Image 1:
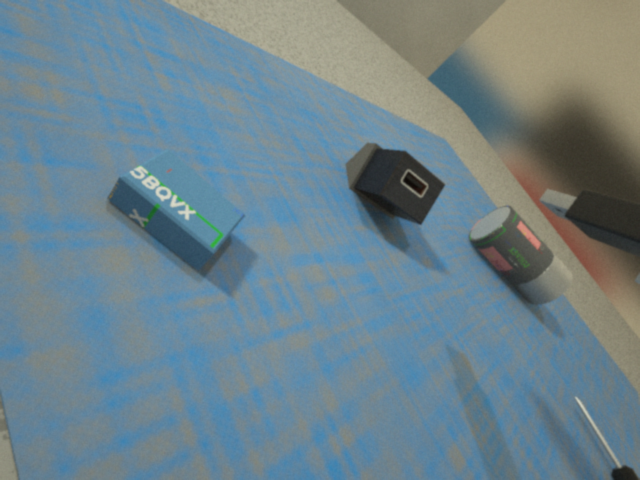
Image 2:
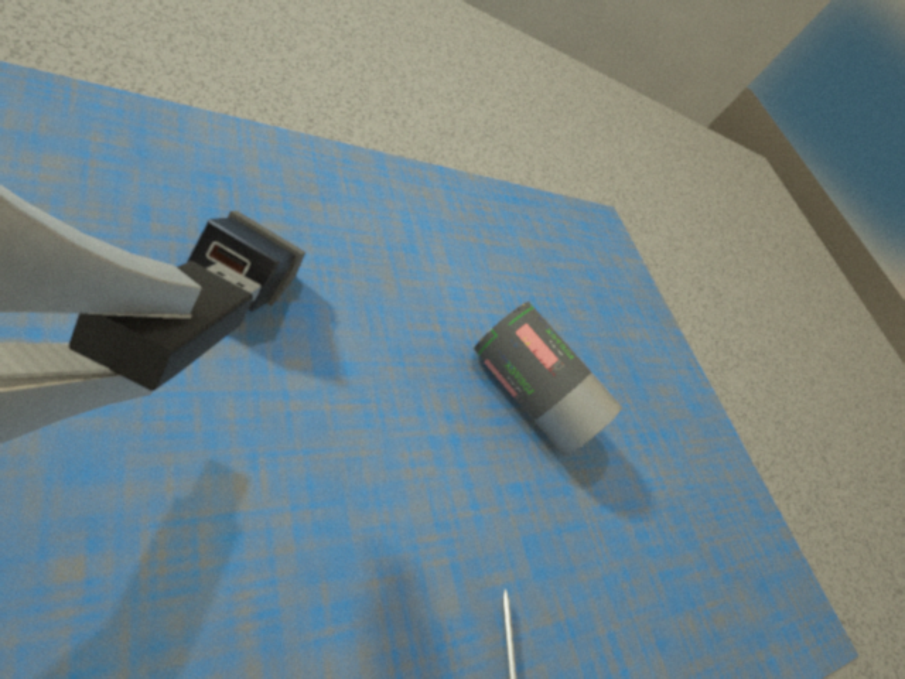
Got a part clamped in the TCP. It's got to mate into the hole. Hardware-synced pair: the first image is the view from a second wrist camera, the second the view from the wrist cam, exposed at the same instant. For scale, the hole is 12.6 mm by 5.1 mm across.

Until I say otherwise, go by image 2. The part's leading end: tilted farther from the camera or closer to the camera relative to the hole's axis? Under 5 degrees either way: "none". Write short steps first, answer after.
Leading end at x=237, y=281
30 mm back along its center line: x=175, y=317
If it were straight, that would be at x=186, y=302
The difference has a component of 16.2 px farther from the camera
At about 4.81 px/mm, that's 16.2 / 4.81 = 3.4 mm
Its back end leans asin(3.4 / 30) = 7° that way, so its leading end points closer to the camera
=> closer
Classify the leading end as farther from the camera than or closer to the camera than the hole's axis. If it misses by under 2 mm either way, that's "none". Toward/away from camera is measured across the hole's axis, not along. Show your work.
Image 2: leading end at x=237, y=281, hole at x=228, y=259
Image 1: leading end at x=552, y=202, hole at x=414, y=183
Let g be the gap along the axis, d the offset away from image 2's camera, and s the offset downward in image 2
s ≈ 6.7 mm
In image 2 it looks -0.1 mm out along the axis: 0.35 g + 0.93 d - 0.04 s = -0.1
In image 1 it looks 44.5 mm out along the axis: 0.61 g - 0.69 d + 0.39 s = 44.5
Solving: g = 48.3 mm, d = -18.0 mm
=> closer
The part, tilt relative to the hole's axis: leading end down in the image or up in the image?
up
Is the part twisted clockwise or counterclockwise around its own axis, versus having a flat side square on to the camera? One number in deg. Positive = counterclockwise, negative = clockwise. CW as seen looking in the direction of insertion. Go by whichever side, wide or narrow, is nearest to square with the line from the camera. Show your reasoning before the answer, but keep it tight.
Across its leading end, its midline runs from x=215, y=269 to x=258, y=292
Square to the camera, that would run from x=223, y=261 to x=250, y=301
So it's rolled about 31° counterclockwise
=> 31
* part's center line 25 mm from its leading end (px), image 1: x=629, y=228
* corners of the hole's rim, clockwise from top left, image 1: x=408, y=170, x=427, y=186, x=421, y=196, x=401, y=181
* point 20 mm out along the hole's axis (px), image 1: x=447, y=190
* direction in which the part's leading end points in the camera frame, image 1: [-0.31, -0.36, 0.88]
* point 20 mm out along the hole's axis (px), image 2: x=204, y=266
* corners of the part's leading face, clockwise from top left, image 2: x=218, y=262, x=261, y=285, x=255, y=300, x=212, y=277
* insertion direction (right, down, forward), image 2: [-0.04, -0.25, 0.97]
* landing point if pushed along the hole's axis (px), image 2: x=285, y=261
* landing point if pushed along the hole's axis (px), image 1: x=450, y=183
